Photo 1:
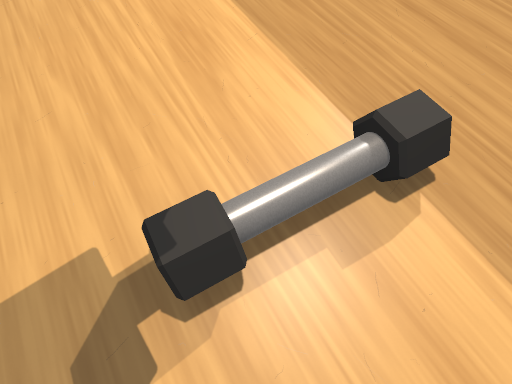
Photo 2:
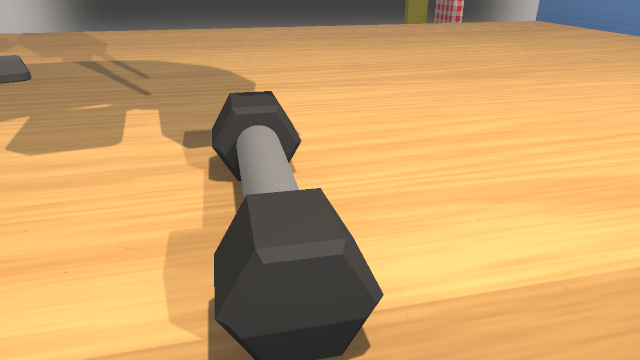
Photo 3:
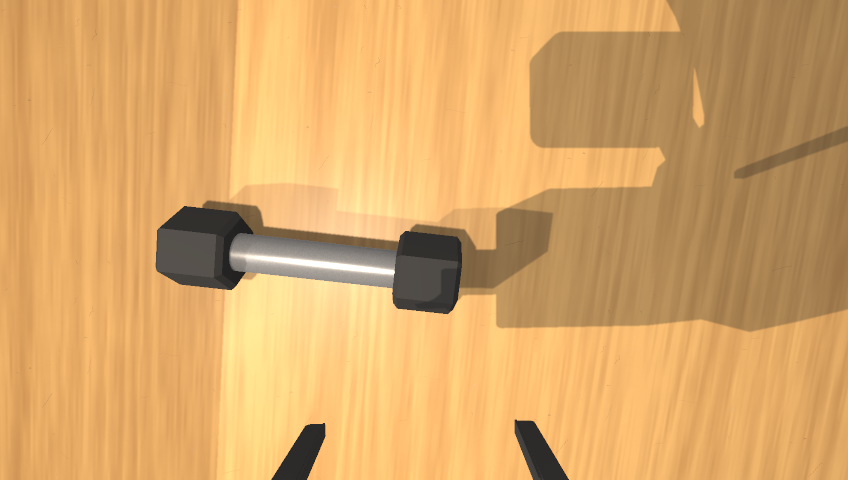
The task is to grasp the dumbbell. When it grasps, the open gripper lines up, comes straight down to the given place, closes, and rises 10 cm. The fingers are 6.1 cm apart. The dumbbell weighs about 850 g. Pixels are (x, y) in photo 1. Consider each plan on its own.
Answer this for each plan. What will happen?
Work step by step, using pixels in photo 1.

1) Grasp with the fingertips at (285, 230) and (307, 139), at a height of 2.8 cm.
Way in: clear.
The fingers overlap it by 0.6 cm from their tips.
They meet a corner or a slope.
That's too steep for friction to hold.
Answer: It slips out of the fingers as they lift.

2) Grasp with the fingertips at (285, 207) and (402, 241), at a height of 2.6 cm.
Way in: a finger hits the dumbbell at (277, 195).
Answer: A finger hits the dumbbell on the way in.
